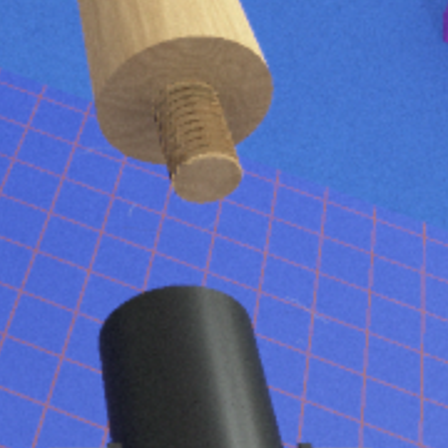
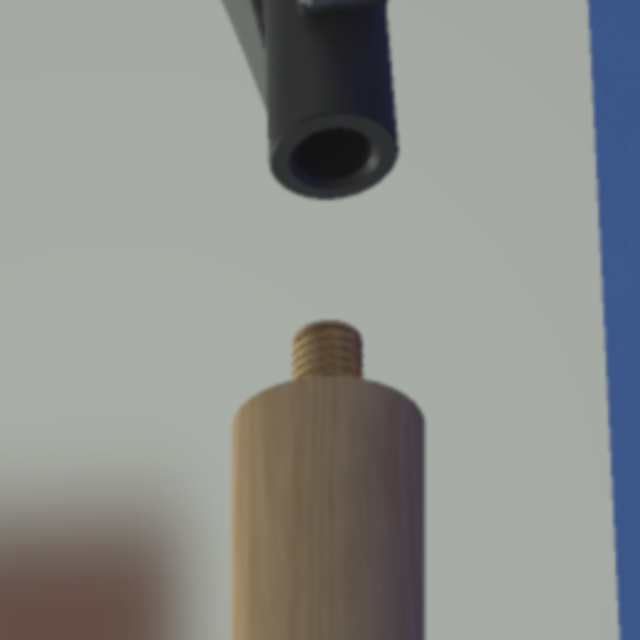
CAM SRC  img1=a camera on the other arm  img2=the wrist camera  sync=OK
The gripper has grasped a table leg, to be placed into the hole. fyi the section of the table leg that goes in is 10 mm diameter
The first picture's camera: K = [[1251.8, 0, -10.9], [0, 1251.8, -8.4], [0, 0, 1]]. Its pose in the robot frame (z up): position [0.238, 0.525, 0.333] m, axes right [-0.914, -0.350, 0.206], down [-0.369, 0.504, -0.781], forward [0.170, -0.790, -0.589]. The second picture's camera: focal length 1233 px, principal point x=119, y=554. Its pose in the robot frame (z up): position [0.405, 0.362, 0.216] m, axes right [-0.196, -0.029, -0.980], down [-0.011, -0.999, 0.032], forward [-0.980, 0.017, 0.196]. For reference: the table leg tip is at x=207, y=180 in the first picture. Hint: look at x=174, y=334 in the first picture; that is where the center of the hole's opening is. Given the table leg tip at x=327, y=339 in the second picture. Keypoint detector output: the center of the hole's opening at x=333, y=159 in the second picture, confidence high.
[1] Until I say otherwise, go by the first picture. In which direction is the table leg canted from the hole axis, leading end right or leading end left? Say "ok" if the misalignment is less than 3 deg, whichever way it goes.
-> ok
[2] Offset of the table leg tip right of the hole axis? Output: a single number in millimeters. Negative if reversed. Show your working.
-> Leading end at x=207, y=180, hole at x=174, y=334
Gap along the axis ≈ 24.8 mm
Pushed straight in, it lands at x=244, y=328
Its miss has a component of 69.9 px right
Scale that way ≈ 8.49 px/mm
Offset = 69.9 / 8.49 = 8.2 mm
Final answer: +8.2
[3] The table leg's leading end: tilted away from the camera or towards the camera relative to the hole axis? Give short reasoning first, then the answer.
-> Leading end at x=207, y=180
30 mm back along its center line: x=164, y=35
If it were straight, that would be at x=173, y=42
The difference has a component of 9.5 px towards the camera
At about 5.05 px/mm, that's 9.5 / 5.05 = 1.9 mm
Its back end leans asin(1.9 / 30) = 4° that way, so its leading end points away from the camera
Final answer: away
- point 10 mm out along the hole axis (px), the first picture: x=162, y=269
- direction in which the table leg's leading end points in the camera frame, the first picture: [0.08, 0.63, -0.78]
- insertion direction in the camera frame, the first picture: [0.04, 0.59, -0.81]
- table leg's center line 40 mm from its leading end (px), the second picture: x=327, y=598
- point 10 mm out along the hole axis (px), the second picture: x=336, y=216
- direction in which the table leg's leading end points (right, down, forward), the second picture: [0.07, -0.89, 0.44]
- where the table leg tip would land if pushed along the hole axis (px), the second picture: x=319, y=198
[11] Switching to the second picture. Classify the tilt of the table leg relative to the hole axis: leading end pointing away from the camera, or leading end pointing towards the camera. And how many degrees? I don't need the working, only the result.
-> away, 3 deg
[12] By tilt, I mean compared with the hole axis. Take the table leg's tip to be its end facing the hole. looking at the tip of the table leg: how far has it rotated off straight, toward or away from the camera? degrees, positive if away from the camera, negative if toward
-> +3°
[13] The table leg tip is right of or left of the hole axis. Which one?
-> left
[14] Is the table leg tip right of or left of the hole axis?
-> left
